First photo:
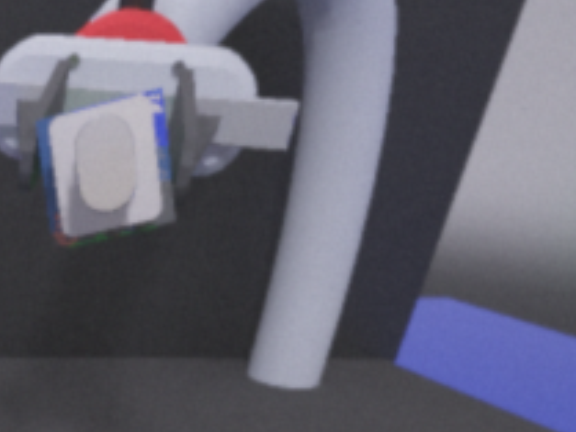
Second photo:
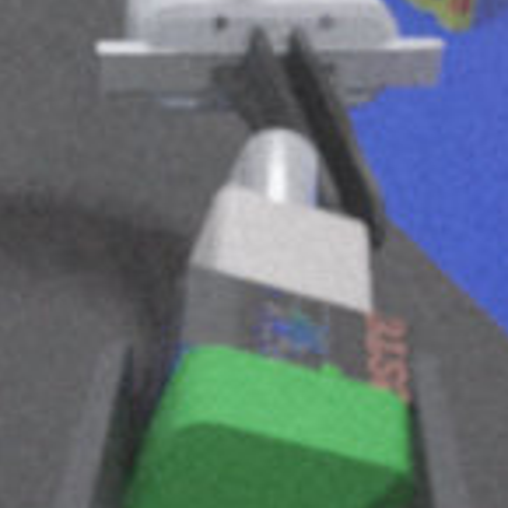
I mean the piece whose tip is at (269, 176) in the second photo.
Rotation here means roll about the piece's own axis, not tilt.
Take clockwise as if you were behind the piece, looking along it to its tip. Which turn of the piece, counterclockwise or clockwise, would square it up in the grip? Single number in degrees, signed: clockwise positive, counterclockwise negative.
-18
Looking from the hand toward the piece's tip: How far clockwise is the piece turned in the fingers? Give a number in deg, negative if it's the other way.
18
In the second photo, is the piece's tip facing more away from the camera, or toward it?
Away
